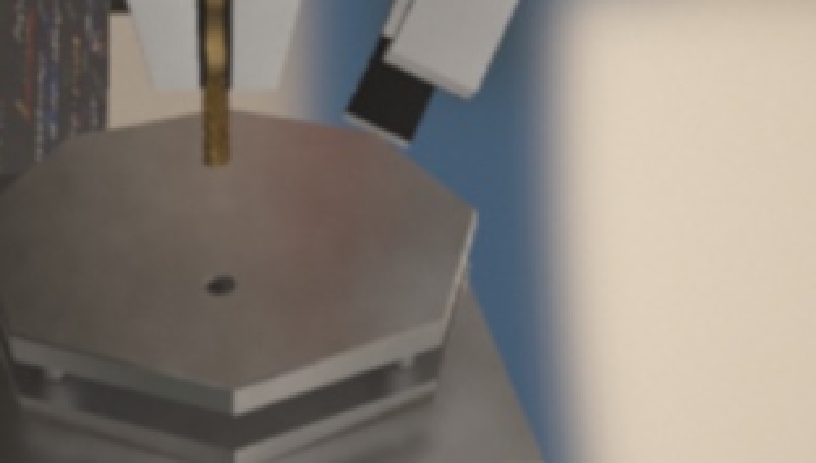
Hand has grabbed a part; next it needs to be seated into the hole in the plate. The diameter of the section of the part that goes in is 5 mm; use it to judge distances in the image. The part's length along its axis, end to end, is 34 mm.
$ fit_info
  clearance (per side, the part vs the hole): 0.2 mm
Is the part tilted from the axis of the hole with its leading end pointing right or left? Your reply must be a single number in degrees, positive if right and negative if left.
0.0
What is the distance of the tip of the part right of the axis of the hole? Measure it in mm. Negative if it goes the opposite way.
0
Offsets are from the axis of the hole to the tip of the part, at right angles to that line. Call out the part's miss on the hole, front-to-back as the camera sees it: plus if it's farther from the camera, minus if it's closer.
+3 mm
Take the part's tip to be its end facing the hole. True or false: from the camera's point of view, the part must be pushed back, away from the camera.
False
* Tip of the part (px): x=216, y=162
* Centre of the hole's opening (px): x=219, y=284
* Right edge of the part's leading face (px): x=230, y=162
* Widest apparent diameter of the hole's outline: 29 px
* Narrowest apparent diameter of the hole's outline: 17 px
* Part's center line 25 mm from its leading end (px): x=214, y=30
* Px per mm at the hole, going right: 5.3
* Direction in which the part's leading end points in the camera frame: [-0.03, 0.88, 0.48]
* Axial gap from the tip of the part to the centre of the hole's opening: 25 mm
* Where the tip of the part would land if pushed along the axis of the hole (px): x=218, y=276
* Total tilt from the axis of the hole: 0.0°
